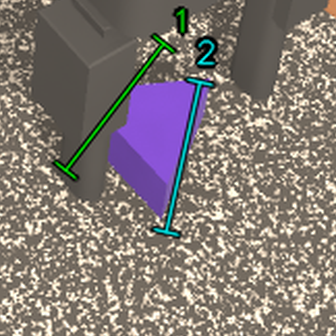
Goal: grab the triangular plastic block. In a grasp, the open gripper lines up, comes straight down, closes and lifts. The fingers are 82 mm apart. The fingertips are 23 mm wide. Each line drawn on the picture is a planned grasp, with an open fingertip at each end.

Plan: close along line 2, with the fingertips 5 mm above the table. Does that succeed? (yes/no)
yes
